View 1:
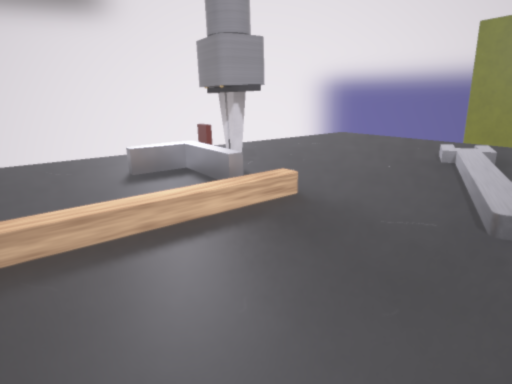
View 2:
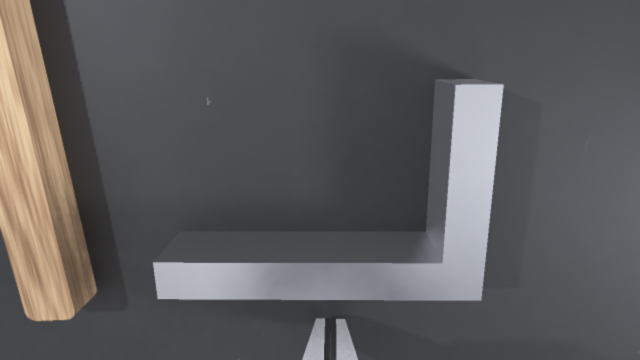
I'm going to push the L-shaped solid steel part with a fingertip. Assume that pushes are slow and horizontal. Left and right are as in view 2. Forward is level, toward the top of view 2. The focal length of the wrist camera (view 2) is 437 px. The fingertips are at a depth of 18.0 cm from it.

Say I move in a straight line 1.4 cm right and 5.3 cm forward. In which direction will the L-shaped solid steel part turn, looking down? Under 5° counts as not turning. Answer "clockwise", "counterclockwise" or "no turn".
no turn

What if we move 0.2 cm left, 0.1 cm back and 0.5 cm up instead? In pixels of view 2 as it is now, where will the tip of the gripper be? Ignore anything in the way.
(325, 337)
